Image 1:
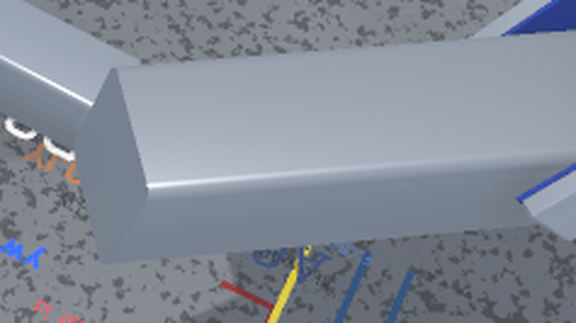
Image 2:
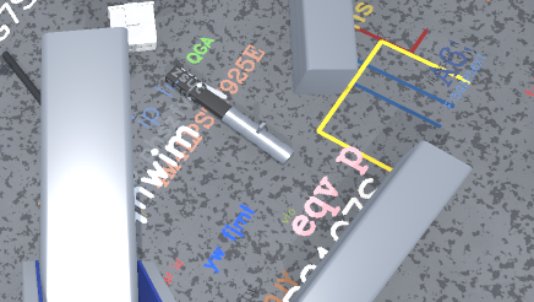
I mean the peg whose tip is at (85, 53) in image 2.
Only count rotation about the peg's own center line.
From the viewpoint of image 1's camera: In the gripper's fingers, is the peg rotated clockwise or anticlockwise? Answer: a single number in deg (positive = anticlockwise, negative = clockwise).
-10
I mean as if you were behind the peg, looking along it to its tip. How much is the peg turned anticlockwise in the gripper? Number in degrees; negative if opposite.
10
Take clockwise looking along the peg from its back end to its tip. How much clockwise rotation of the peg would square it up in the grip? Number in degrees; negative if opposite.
10
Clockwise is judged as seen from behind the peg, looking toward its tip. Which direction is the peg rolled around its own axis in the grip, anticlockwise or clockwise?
Anticlockwise
